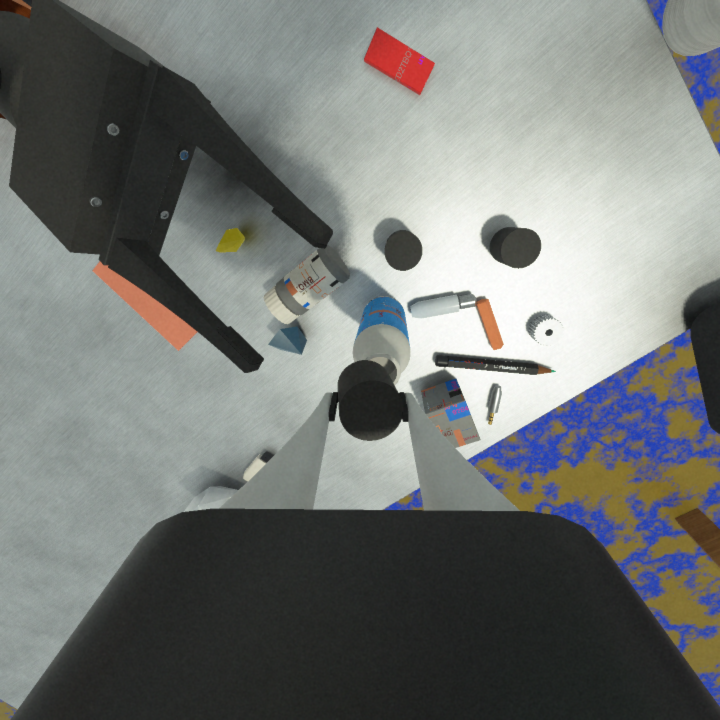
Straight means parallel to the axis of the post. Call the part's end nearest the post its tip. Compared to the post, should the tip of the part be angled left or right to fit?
Right.

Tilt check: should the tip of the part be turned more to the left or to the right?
right

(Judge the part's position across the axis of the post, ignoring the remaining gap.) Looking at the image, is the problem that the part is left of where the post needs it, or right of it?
It's left of it.

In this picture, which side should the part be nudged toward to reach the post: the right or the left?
It should be nudged toward the right.

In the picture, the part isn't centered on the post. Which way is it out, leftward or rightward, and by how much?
Leftward, 7 mm

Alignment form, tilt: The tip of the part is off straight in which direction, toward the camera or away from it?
The tip is off straight by 7.0° away from the camera.
